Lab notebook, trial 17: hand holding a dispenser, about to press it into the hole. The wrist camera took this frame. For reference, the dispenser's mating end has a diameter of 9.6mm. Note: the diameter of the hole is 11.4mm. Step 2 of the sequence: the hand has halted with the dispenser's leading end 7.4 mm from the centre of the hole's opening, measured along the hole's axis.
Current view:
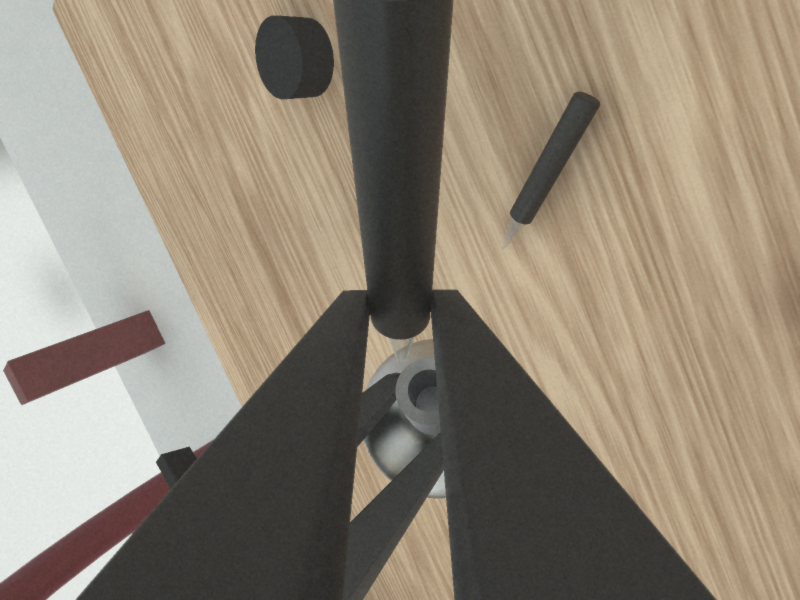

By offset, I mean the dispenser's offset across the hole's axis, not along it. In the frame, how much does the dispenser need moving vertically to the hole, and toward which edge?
6.4 mm, toward the bottom edge
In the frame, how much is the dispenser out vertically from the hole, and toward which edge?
6.4 mm, toward the top edge
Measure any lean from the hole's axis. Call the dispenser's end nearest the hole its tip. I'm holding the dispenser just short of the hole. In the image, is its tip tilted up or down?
Down
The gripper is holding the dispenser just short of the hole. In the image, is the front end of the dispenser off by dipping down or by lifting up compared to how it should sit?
down
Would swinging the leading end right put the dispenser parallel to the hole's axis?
Yes
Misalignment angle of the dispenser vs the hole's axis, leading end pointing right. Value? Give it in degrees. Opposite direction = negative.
-6.8
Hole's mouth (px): (428, 390)
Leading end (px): (401, 360)
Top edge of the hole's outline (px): (428, 369)
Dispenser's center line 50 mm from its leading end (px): (398, 227)
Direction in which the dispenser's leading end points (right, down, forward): [0.01, 0.57, 0.82]
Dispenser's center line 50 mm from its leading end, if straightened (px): (361, 280)
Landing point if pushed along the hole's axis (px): (405, 367)
